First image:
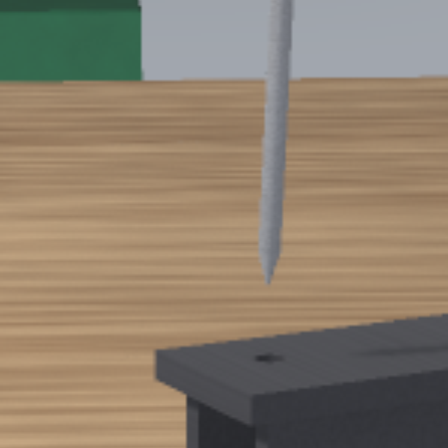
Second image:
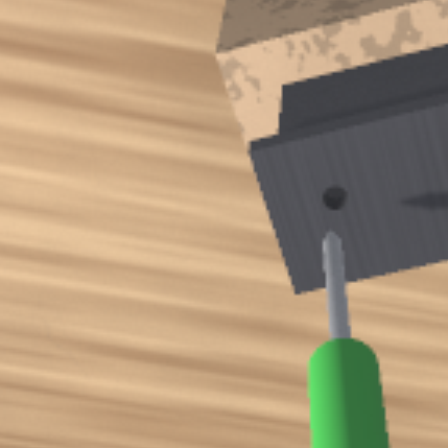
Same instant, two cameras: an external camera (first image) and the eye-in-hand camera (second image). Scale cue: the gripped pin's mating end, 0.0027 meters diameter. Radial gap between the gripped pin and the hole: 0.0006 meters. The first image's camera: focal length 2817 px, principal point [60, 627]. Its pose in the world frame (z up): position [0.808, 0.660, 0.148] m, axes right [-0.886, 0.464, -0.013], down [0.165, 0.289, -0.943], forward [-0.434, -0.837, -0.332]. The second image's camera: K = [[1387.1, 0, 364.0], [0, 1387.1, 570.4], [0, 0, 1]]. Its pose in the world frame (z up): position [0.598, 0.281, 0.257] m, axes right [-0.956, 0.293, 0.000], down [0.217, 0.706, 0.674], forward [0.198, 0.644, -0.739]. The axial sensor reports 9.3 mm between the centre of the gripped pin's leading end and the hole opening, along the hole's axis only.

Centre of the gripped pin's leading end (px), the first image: [267, 285]
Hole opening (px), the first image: [269, 358]
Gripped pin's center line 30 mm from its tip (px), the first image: [280, 32]
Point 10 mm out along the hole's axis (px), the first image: [270, 278]
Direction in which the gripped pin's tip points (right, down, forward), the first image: [-0.03, 0.97, 0.26]
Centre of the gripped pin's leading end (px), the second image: [331, 232]
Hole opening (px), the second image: [335, 198]
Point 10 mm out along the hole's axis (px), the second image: [334, 230]
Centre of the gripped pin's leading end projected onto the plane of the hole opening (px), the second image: [332, 201]
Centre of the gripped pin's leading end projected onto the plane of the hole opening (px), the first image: [266, 359]

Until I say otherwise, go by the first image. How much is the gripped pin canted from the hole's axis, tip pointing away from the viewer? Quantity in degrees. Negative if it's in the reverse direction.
-5

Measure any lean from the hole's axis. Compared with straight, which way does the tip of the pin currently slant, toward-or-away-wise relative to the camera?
Toward the camera

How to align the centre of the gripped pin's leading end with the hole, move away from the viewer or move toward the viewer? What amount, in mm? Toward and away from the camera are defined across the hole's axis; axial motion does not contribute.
Away, 0.7 mm

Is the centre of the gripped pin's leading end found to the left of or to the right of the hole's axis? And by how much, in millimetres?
Left, 0.3 mm

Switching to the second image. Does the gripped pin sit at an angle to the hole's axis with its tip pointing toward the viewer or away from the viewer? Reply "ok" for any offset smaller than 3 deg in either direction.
Away

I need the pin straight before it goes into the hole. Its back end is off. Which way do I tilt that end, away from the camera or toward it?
Away from the camera.
